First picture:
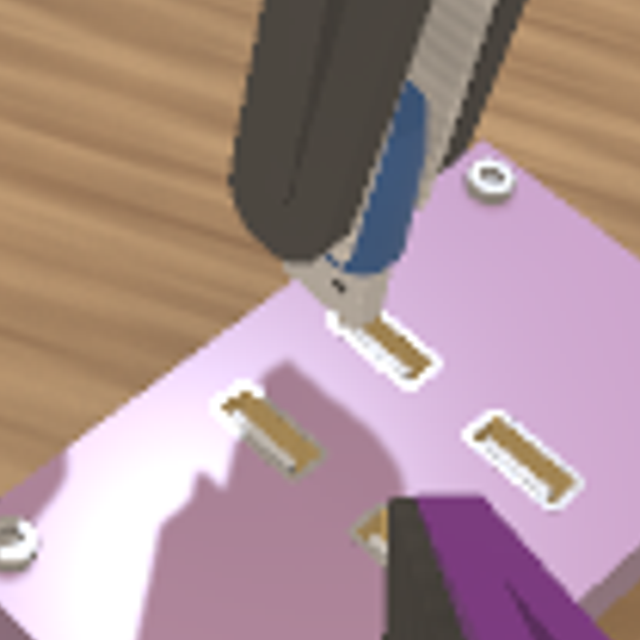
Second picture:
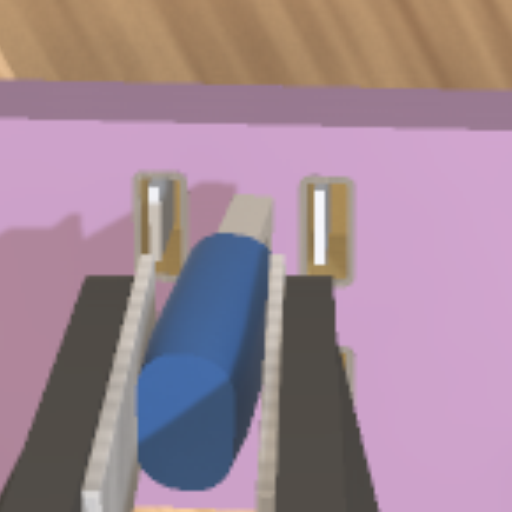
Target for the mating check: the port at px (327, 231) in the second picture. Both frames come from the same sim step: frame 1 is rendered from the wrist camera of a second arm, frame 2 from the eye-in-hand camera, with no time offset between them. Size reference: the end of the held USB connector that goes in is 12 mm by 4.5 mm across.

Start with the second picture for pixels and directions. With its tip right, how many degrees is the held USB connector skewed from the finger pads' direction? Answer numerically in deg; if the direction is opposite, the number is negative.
8
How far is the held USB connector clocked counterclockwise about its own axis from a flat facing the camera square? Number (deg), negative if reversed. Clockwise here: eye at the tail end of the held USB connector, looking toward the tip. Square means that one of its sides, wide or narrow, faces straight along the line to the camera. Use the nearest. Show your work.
Across its tip, its midline runs from (232, 242) to (272, 246)
Square to the camera, that would run from (233, 237) to (271, 252)
So it's rolled about 17° counterclockwise
=> 17
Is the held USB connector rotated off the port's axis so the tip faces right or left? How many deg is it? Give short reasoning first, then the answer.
Tip at (252, 244)
30 mm back along its center line: (195, 393)
If it were straight, that would be at (218, 395)
The difference has a component of 22.1 px left
At about 11.08 px/mm, that's 22.1 / 11.08 = 2.0 mm
Its tail end leans asin(2.0 / 30) = 4° that way, so its tip points right
=> 4° right
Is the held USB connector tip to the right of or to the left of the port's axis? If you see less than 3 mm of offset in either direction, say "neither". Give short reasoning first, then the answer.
Tip at (252, 244), port at (327, 231)
Gap along the axis ≈ 11.9 mm
Pushed straight in, it lands at (262, 199)
Its miss has a component of 68.9 px left
Scale that way ≈ 8.45 px/mm
Offset = 68.9 / 8.45 = 8.2 mm
=> left
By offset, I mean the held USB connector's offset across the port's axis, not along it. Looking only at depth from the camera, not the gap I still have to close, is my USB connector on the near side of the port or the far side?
It's on the near side.
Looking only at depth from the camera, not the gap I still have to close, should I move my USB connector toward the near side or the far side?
Toward the far side.
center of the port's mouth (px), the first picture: (383, 341)
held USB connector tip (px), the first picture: (331, 291)
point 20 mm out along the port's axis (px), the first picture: (414, 233)
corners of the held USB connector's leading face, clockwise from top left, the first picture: (281, 268), (309, 248), (382, 314), (354, 335)
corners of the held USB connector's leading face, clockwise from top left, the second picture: (233, 192), (274, 196), (270, 296), (230, 292)
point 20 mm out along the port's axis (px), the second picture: (317, 316)
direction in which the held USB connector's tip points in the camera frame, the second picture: [0.13, -0.21, 0.97]
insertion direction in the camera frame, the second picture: [0.06, -0.21, 0.98]
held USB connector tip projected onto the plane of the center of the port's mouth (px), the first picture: (316, 353)
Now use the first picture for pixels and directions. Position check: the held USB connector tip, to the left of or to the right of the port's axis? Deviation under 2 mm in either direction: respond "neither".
left
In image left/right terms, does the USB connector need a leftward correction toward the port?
No
